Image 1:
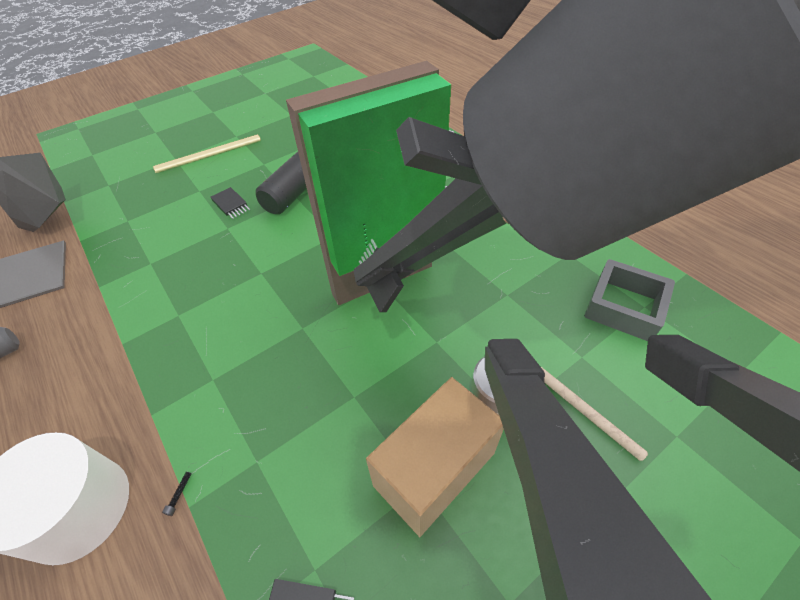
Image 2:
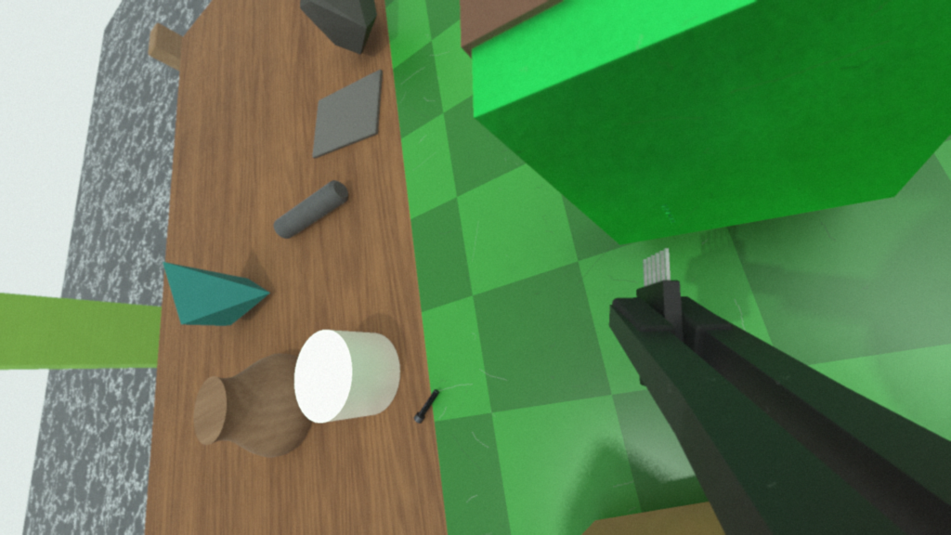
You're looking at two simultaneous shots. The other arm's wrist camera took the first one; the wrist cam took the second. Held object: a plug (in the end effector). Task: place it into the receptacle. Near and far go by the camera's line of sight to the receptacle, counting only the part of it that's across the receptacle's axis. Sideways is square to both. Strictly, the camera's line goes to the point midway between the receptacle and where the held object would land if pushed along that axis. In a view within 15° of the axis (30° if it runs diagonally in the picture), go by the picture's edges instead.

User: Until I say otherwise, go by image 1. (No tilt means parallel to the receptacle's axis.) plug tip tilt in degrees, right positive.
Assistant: 5
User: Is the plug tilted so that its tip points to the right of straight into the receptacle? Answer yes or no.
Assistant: yes
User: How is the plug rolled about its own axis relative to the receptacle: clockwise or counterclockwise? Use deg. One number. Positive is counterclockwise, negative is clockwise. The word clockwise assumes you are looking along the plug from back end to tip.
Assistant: -31
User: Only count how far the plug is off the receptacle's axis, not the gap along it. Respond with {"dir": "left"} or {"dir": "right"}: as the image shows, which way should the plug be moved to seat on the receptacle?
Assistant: {"dir": "right"}
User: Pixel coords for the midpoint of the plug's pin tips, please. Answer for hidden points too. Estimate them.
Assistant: (365, 250)
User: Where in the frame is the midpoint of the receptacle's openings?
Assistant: (365, 235)
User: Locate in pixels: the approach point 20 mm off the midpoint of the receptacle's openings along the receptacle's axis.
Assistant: (384, 262)
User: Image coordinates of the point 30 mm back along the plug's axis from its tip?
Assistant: (391, 298)
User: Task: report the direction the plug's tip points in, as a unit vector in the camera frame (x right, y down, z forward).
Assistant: [-0.38, -0.73, 0.57]
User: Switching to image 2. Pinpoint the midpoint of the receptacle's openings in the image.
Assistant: (668, 214)
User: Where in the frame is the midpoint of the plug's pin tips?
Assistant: (654, 254)
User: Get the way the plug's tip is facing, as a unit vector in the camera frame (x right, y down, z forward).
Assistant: [0.03, -0.99, 0.17]
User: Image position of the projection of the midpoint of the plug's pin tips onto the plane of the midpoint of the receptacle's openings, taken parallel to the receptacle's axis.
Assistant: (649, 217)
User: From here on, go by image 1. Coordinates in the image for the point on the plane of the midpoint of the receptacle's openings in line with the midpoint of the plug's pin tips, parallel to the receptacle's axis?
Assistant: (357, 238)
